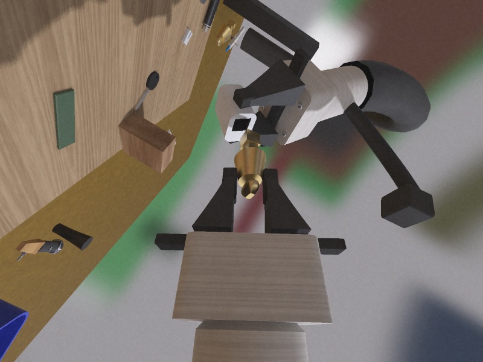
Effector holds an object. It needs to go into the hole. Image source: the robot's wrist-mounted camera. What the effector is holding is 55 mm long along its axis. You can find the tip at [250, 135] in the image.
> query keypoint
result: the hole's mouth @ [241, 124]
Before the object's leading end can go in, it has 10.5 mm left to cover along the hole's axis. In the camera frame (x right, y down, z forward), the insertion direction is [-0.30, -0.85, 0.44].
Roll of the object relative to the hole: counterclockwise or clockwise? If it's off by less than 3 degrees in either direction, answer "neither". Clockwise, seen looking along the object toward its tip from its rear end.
Clockwise
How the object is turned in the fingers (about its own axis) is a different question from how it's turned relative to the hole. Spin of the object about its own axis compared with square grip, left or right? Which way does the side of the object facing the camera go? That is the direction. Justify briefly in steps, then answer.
Across its tip, its midline runs from [243, 133] to [256, 138]
Square in the fingers, that would run from [243, 135] to [256, 135]
So it's rolled about 26° right
Answer: Right
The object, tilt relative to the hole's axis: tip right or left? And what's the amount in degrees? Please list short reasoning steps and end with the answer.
Tip at [250, 135]
50 mm back along its center line: [249, 189]
If it were straight, that would be at [272, 190]
The difference has a component of 20.1 px left
At about 1.49 px/mm, that's 20.1 / 1.49 = 13.5 mm
Its rear end leans asin(13.5 / 50) = 16° that way, so its tip points right
Answer: 16 degrees right
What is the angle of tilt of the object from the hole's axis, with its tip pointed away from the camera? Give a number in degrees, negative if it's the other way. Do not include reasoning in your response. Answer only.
13
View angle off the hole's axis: 50 degrees
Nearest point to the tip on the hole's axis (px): [245, 134]
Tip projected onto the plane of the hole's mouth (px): [245, 126]
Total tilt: 20 degrees
